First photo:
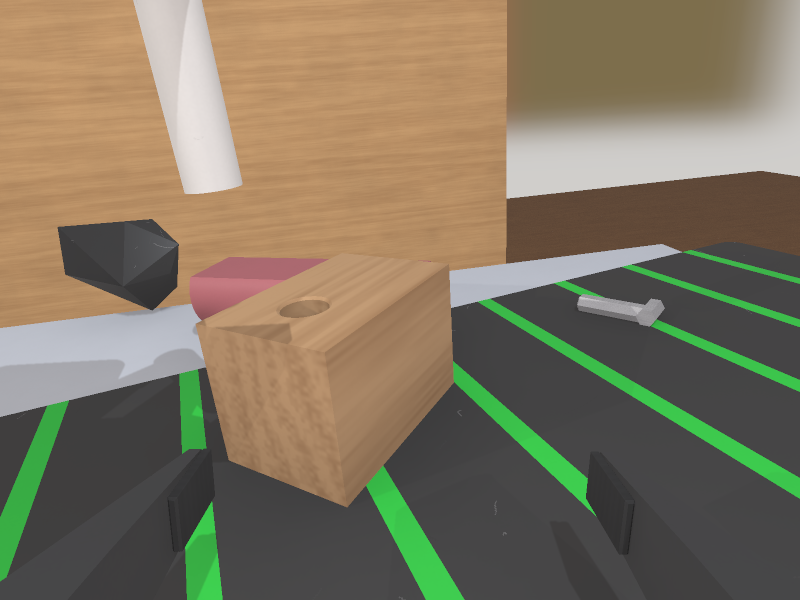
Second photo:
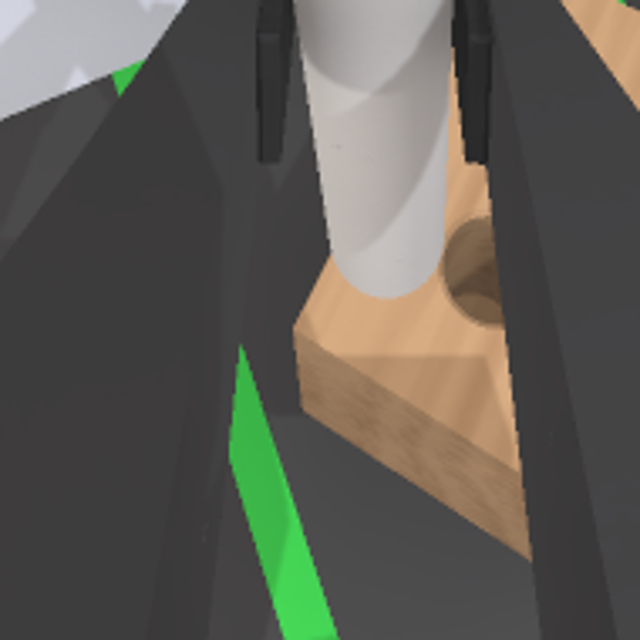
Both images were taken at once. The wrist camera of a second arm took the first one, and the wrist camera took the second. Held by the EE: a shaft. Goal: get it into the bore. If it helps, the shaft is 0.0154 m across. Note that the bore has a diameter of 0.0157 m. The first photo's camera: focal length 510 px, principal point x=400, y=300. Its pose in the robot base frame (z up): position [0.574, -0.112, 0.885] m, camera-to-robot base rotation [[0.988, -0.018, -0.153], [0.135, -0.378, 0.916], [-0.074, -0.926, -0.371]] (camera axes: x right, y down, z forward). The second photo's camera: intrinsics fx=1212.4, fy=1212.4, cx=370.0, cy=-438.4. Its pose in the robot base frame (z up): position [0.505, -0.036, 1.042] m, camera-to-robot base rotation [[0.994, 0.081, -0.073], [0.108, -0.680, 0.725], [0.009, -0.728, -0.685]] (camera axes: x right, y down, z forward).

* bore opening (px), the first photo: x=304, y=306
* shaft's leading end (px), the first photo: x=214, y=188
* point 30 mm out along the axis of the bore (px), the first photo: x=289, y=212
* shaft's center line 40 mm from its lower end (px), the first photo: x=174, y=24
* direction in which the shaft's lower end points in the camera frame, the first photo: [0.11, 0.92, 0.37]
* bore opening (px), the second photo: x=491, y=266
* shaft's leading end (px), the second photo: x=386, y=233
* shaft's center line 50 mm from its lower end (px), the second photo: x=377, y=68
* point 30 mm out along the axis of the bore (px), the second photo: x=508, y=197
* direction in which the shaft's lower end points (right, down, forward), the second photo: [0.03, 0.73, 0.68]
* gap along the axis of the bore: 39.5 mm
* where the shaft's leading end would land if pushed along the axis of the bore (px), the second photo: x=382, y=321
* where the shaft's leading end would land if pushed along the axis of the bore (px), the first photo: x=241, y=319
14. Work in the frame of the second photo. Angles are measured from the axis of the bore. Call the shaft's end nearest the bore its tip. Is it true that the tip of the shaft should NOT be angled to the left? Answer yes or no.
no
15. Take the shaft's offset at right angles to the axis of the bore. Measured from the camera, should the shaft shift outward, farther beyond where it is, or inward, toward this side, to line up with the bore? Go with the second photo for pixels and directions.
Outward
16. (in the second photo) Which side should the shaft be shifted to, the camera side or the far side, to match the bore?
The far side, 11.3 mm.
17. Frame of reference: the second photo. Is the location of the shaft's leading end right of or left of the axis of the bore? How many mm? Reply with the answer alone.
left, 15.7 mm
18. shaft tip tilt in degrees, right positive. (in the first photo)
2
